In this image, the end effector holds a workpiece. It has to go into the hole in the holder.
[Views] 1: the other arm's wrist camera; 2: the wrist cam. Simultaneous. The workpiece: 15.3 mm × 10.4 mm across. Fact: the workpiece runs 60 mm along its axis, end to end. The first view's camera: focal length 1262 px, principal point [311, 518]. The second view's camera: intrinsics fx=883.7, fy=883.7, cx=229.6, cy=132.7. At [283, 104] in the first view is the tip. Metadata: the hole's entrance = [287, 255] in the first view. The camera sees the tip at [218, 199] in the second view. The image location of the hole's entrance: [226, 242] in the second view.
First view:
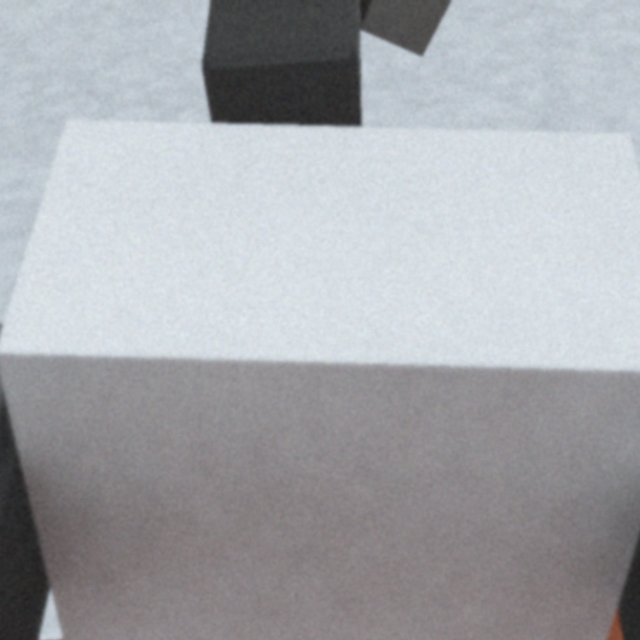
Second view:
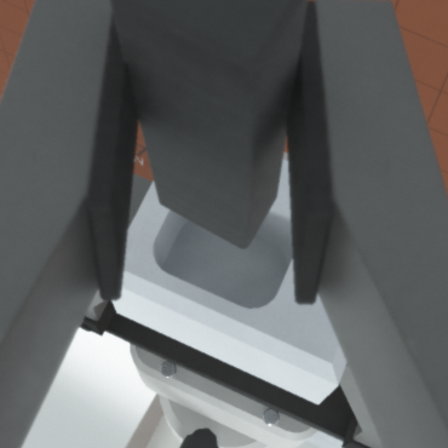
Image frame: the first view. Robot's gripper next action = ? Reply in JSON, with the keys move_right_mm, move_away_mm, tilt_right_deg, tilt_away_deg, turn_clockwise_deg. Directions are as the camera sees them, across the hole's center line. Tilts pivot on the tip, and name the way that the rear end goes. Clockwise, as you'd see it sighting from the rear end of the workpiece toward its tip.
{"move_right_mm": 1.7, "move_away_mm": 0.7, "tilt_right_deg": 1, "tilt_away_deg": 2, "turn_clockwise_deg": -6}

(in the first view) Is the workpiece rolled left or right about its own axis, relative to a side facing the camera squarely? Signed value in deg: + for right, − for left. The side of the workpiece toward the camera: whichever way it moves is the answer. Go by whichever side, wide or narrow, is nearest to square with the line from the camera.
-9

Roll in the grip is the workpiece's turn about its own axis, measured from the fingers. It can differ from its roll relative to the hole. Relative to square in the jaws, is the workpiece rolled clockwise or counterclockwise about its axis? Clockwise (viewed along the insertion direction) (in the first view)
Clockwise
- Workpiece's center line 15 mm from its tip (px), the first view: [287, 27]
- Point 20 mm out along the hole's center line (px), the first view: [297, 132]
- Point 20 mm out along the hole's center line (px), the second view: [229, 206]
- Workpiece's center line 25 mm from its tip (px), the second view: [215, 136]
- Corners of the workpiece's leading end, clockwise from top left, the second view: [193, 154], [271, 196], [243, 245], [164, 201]
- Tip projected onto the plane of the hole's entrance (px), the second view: [215, 243]
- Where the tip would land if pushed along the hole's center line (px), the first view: [269, 246]

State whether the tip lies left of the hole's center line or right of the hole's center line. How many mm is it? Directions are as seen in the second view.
1.8 mm left
